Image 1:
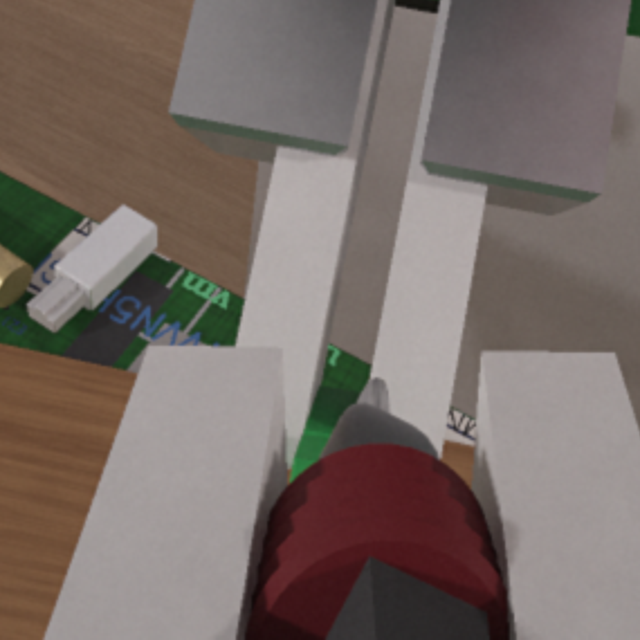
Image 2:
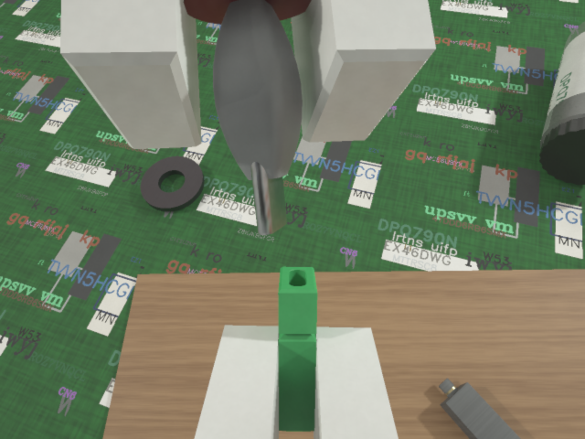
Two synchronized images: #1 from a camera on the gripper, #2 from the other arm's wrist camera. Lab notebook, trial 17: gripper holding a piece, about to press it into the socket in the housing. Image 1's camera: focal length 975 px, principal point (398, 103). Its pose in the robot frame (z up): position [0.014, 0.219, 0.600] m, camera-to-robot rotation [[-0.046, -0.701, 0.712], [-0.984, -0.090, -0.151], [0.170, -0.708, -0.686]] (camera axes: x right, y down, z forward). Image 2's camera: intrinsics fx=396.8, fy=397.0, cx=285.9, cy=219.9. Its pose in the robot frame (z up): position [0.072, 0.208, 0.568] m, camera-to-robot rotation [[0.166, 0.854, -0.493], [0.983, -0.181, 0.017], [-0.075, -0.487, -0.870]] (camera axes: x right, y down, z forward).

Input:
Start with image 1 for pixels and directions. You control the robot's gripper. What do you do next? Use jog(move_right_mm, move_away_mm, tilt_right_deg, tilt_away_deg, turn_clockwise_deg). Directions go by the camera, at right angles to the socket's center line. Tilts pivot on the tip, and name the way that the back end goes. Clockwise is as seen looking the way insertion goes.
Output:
jog(-2.2, 13.9, -5, -2, -18)
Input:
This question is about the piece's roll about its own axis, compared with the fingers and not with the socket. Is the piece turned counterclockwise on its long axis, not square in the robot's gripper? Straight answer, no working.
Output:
No
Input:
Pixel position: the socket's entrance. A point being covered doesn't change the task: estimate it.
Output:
(313, 516)
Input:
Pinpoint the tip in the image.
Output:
(364, 410)
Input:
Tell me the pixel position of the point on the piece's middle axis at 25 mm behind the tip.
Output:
(376, 586)
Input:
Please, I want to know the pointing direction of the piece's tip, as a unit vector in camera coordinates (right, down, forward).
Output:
[-0.06, -0.06, 1.00]
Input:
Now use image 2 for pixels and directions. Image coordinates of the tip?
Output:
(273, 228)
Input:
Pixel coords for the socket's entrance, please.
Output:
(297, 277)
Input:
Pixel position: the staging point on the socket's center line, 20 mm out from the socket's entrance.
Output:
(298, 139)
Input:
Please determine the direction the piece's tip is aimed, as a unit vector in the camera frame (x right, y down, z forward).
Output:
[0.09, 0.98, 0.20]
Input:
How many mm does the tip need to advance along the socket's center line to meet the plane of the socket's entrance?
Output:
11.1 mm
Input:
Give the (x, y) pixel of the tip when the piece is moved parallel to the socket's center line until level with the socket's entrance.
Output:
(273, 322)
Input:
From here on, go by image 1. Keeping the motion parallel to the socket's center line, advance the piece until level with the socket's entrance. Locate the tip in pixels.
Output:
(371, 370)
